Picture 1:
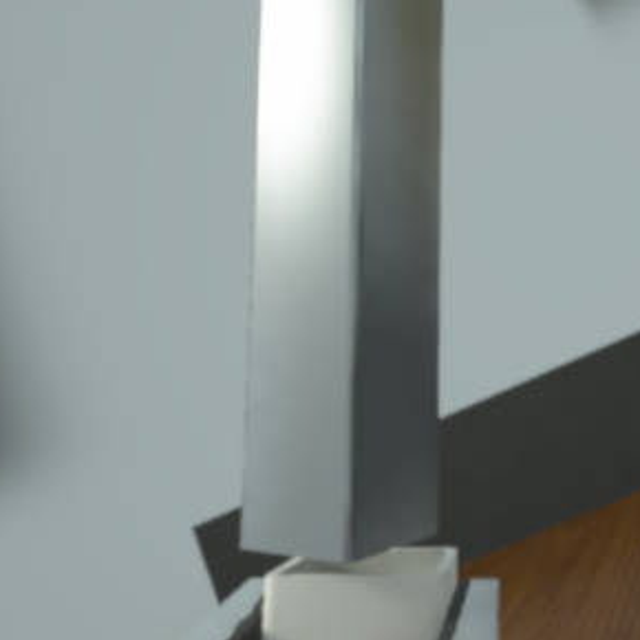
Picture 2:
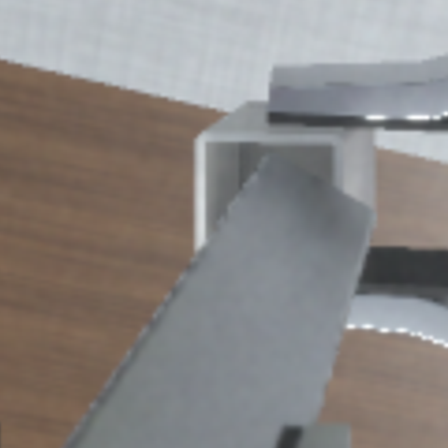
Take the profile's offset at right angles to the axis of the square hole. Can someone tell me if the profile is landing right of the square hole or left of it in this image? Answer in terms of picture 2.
It's landing right of it.
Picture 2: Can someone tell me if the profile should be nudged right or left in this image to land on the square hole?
It should be nudged left.
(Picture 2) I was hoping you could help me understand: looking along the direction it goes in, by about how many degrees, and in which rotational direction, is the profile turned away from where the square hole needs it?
30° clockwise
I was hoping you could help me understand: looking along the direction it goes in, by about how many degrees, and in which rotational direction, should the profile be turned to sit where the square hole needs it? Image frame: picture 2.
30° counterclockwise
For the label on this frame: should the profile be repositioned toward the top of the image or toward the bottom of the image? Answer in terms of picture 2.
Top
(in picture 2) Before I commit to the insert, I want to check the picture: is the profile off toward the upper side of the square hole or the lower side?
It's off toward the lower side in the picture.
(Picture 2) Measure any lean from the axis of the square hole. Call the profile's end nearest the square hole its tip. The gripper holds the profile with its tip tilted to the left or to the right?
The tip is tilted to the left.
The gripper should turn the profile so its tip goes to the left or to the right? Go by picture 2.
So the tip goes to the right.
